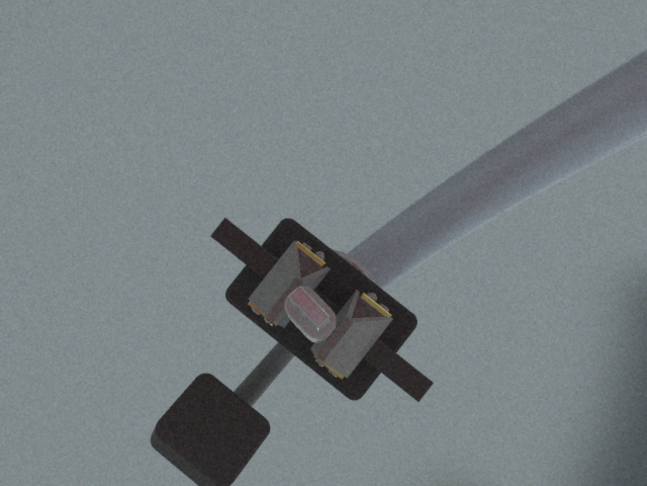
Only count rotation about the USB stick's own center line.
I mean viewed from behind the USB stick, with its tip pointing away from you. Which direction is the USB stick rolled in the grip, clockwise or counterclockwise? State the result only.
Counterclockwise

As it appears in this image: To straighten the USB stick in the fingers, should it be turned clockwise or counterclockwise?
Counterclockwise

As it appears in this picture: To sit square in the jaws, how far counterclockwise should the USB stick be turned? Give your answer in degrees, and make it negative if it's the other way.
8

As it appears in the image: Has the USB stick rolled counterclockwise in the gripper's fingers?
No

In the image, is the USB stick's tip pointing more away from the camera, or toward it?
Toward
